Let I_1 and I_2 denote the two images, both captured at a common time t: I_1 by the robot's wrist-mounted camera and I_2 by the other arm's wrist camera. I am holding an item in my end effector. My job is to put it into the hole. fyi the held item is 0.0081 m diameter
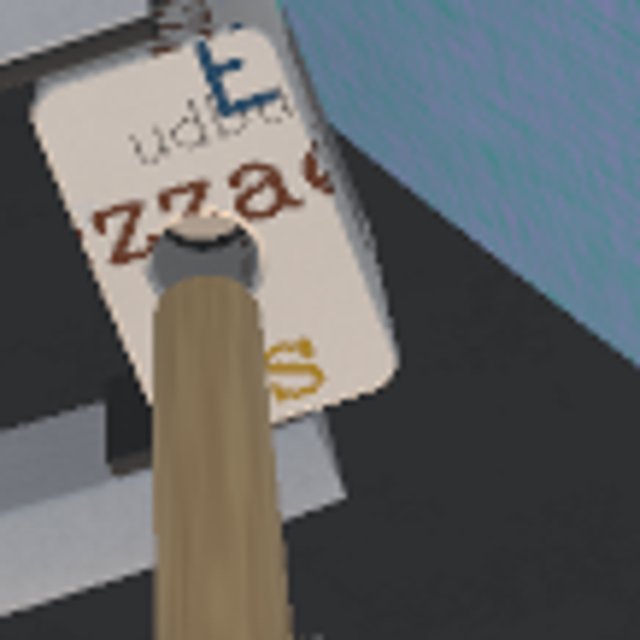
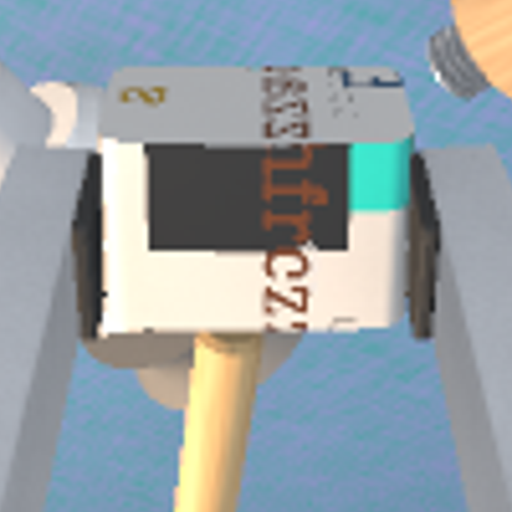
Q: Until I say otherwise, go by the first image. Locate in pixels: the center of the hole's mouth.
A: [205, 263]

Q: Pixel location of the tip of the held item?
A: [206, 312]

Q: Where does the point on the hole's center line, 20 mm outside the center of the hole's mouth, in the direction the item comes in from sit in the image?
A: [209, 371]

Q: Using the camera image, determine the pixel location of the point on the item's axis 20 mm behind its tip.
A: [214, 455]

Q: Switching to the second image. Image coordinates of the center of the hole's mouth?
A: [245, 292]

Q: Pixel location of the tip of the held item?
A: [231, 330]

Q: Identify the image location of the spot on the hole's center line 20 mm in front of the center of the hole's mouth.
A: [245, 407]

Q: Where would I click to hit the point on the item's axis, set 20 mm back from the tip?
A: [215, 441]

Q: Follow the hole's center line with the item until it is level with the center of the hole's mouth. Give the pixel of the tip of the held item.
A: [231, 294]

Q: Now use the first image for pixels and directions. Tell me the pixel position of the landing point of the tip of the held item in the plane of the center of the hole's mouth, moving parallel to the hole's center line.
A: [205, 282]

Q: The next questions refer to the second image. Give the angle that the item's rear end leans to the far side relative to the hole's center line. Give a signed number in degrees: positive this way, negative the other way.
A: -1

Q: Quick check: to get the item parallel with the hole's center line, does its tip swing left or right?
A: Left

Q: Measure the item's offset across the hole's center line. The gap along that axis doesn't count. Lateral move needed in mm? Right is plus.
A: 2 mm

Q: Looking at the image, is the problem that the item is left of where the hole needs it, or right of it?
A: It's left of it.
